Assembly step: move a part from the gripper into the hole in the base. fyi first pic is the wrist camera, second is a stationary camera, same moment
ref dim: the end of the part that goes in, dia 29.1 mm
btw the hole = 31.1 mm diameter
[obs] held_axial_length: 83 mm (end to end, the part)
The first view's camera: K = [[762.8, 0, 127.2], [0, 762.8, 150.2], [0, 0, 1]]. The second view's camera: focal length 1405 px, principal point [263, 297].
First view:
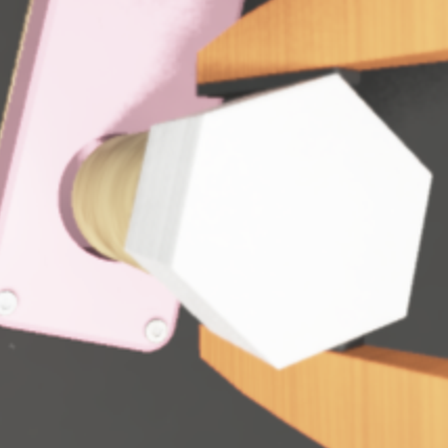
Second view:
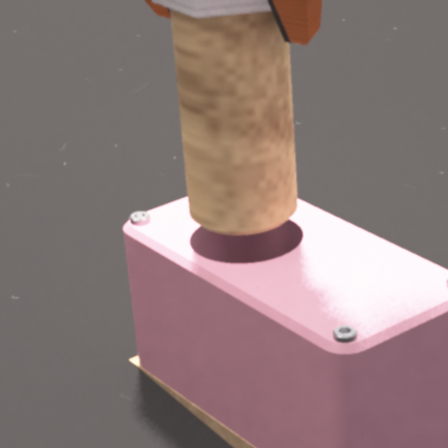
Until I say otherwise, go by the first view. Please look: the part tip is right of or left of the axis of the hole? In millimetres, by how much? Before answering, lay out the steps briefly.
Leading end at [132, 197], hole at [121, 197]
Gap along the axis ≈ 7.4 mm
Pushed straight in, it lands at [124, 196]
Its miss has a component of 3.0 px right
Scale that way ≈ 4.03 px/mm
Offset = 3.0 / 4.03 = 0.7 mm
So: right, 0.7 mm
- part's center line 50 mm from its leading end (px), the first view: [212, 207]
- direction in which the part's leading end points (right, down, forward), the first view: [-0.26, 0.03, 0.96]
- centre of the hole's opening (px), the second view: [246, 237]
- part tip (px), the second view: [243, 214]
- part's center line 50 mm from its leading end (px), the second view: [230, 34]
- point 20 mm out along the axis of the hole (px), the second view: [241, 169]
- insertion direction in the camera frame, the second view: [0.06, 0.88, 0.48]
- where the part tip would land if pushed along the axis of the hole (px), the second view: [245, 238]
